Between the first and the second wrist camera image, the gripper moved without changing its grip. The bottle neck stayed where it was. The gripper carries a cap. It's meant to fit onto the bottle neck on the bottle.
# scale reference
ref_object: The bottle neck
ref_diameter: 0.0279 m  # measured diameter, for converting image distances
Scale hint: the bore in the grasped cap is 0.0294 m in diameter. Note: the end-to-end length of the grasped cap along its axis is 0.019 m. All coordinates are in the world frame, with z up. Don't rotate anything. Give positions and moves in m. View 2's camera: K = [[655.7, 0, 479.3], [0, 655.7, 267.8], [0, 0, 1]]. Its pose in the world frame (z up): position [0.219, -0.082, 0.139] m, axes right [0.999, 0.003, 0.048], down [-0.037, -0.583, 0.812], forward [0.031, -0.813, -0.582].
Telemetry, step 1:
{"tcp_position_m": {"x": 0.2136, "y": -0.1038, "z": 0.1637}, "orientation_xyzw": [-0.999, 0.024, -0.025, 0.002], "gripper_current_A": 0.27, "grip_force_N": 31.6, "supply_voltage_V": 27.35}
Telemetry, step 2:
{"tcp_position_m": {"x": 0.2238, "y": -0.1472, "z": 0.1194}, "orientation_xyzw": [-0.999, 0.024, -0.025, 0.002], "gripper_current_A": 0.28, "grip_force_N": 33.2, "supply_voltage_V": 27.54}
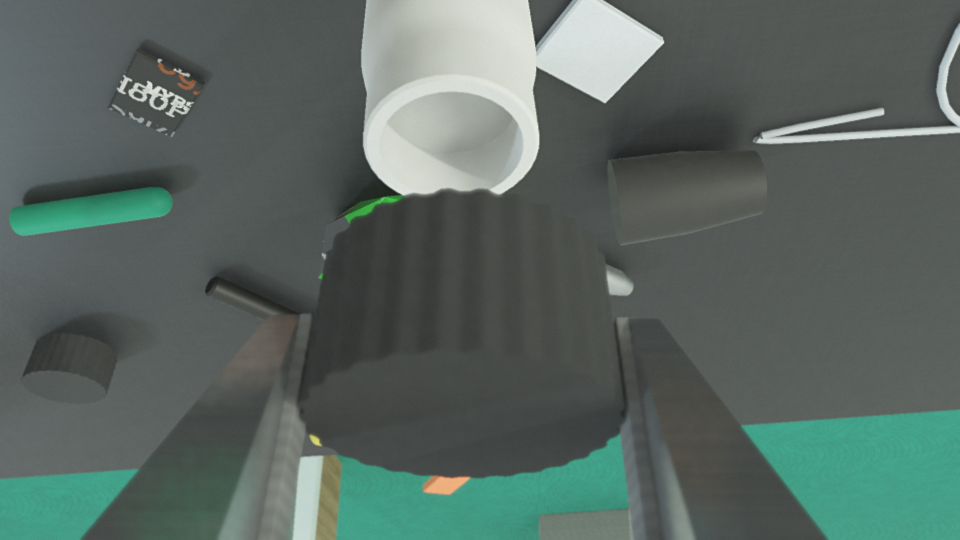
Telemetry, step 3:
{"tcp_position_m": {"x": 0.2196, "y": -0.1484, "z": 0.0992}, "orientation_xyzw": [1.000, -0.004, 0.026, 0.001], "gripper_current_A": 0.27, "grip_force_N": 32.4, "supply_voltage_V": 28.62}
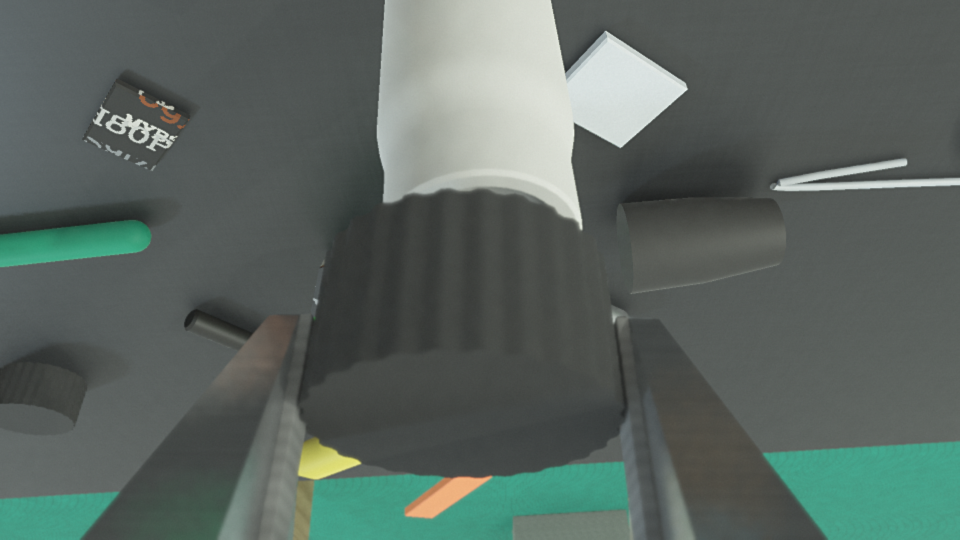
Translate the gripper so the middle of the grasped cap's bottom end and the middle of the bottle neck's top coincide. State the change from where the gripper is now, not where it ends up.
{"x": 0.0026, "y": -0.0048, "z": -0.0100}

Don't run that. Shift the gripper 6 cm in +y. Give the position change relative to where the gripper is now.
{"x": 0.0000, "y": 0.0600, "z": 0.0000}

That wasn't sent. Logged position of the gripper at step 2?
{"x": 0.2238, "y": -0.1472, "z": 0.1194}
